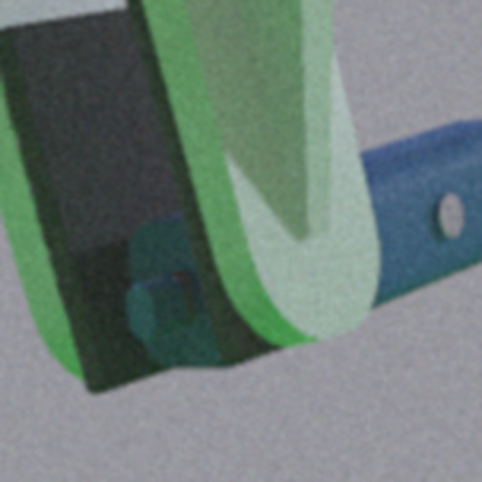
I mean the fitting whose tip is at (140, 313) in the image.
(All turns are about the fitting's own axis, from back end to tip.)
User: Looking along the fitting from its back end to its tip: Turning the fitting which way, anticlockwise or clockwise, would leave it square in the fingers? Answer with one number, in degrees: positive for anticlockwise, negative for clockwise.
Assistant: -9
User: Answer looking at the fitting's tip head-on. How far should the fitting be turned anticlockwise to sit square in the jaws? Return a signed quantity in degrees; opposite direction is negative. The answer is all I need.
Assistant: 9
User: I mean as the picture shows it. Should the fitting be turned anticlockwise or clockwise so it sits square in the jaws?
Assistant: anticlockwise
